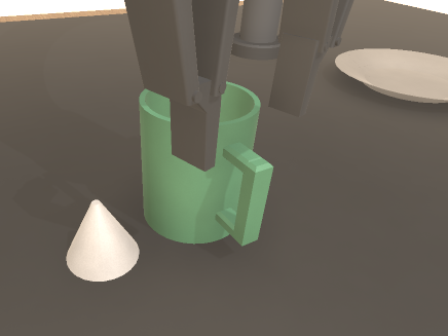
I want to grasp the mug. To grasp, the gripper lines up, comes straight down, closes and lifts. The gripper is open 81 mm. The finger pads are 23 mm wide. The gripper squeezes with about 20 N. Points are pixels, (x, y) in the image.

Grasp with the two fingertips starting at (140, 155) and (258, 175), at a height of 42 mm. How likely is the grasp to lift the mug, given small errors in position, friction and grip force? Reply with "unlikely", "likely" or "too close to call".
likely
